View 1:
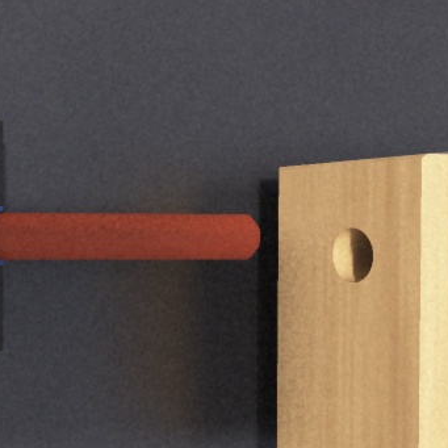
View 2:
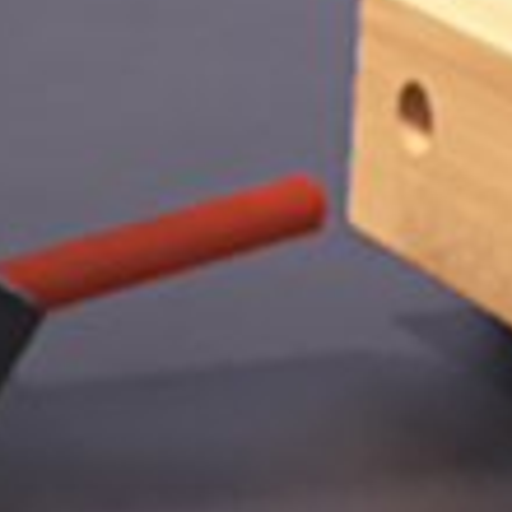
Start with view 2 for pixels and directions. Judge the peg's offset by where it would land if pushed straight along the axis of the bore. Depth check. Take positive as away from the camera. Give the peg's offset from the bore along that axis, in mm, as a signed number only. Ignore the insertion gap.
+4.8

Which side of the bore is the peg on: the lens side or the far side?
the far side

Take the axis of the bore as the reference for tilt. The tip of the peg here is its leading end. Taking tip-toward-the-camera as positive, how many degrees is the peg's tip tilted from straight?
4 degrees

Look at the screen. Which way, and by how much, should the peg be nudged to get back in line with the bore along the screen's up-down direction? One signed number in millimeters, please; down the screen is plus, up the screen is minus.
-7.0 mm

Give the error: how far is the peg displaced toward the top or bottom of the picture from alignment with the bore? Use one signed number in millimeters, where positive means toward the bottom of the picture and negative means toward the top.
+7.0 mm

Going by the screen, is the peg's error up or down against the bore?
The error is down on the screen.

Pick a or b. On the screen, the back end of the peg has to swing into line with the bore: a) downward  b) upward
b

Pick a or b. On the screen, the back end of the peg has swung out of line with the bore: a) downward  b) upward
a
